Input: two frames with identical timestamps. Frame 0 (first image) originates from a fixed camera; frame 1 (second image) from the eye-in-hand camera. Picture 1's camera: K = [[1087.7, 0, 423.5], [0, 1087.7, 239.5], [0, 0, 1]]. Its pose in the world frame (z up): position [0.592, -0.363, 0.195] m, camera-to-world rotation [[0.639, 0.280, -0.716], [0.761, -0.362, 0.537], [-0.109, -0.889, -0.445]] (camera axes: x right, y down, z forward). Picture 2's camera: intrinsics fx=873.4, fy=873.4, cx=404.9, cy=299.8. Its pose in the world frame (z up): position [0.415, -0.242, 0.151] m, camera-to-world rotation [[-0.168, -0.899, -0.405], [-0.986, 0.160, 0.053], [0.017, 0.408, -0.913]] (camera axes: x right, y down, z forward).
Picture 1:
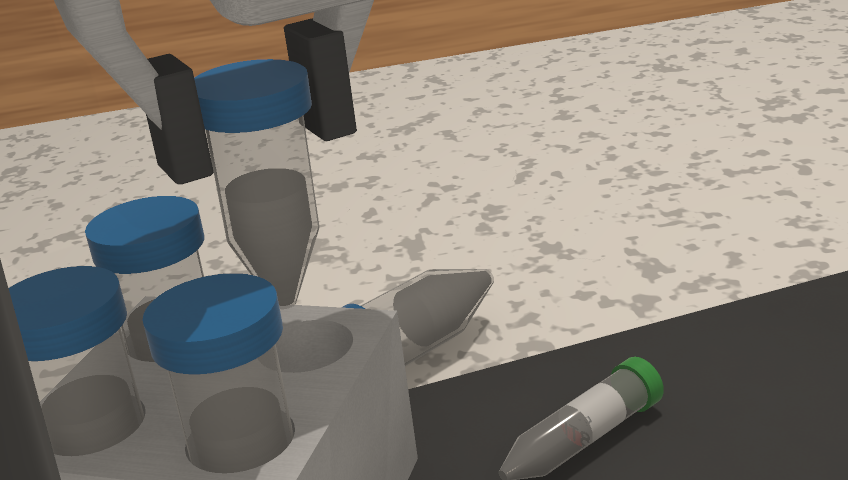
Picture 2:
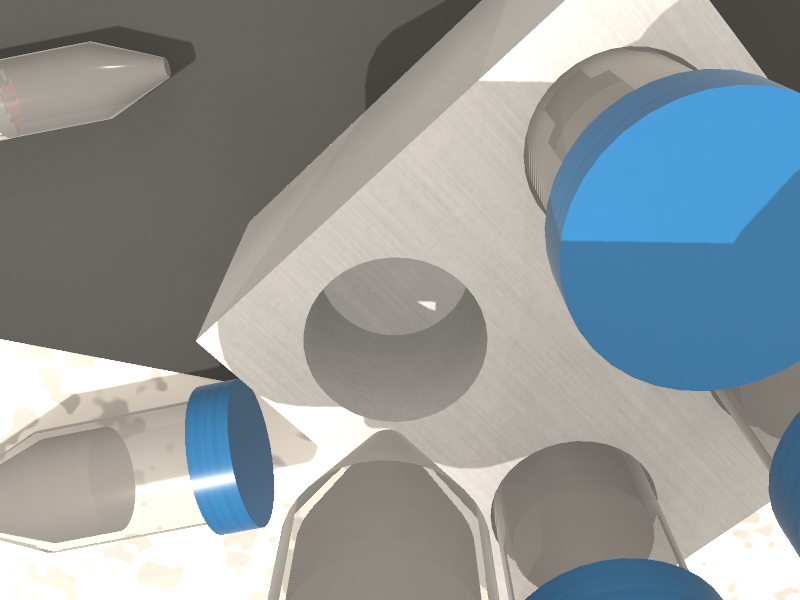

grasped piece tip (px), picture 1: (285, 303)
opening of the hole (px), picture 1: (304, 345)
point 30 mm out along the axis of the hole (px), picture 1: (287, 252)
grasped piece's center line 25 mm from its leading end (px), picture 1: (272, 228)
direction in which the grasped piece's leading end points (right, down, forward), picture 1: [0.08, 0.88, 0.47]
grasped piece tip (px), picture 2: (387, 448)
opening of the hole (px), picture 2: (395, 343)
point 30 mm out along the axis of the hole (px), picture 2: (397, 456)
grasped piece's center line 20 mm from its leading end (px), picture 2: (385, 531)
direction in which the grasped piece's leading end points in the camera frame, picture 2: [-0.01, -0.38, 0.93]
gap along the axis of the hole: 7 mm
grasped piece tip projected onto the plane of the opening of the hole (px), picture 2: (387, 423)
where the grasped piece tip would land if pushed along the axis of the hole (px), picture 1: (289, 324)
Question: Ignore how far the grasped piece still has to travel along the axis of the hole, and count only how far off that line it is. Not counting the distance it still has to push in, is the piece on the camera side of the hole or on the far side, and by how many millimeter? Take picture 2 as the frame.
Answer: On the far side, 14 mm.
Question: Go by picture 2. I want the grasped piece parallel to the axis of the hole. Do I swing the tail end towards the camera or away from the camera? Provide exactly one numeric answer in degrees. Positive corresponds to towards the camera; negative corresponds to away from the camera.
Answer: -2
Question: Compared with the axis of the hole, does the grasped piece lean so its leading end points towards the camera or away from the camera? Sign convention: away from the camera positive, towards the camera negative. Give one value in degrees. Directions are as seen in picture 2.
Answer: 2
